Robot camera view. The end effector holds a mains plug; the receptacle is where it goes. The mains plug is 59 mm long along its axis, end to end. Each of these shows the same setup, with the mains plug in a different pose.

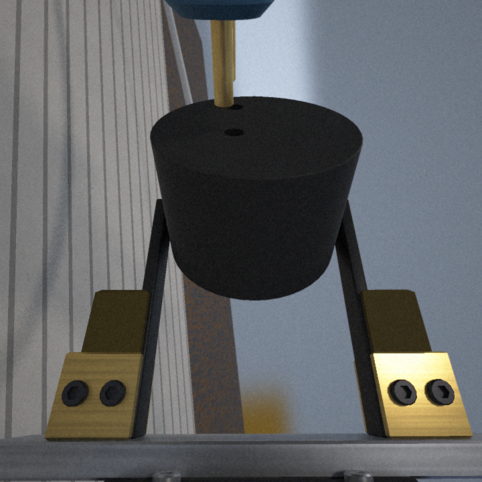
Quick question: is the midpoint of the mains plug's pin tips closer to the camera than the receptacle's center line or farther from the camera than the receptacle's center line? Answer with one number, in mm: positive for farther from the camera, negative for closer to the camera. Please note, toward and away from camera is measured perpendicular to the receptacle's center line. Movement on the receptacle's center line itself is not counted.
0.6
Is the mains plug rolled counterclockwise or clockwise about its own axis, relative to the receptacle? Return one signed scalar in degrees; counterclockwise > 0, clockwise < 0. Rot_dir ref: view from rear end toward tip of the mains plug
-1
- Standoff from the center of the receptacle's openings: 6.3 mm

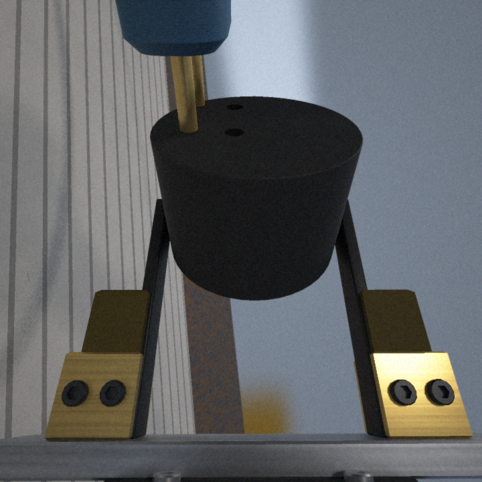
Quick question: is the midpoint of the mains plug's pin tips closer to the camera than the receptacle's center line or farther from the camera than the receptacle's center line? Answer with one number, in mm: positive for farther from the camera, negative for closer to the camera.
1.1
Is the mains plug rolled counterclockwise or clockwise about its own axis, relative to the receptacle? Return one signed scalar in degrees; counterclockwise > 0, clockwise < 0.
0
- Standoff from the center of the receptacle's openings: 0.1 mm
